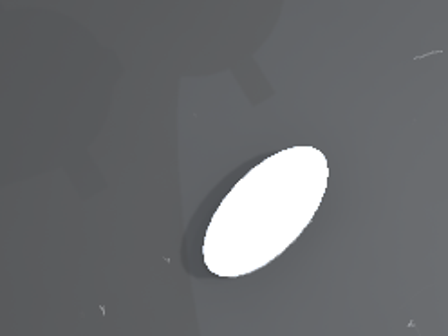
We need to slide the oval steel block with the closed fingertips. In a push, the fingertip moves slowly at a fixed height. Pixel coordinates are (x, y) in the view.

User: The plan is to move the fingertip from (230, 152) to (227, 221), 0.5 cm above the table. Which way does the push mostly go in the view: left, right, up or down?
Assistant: down

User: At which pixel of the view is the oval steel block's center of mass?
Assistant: (266, 212)

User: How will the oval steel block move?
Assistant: It slides, and turns counterclockwise by about 25° (seen from above).
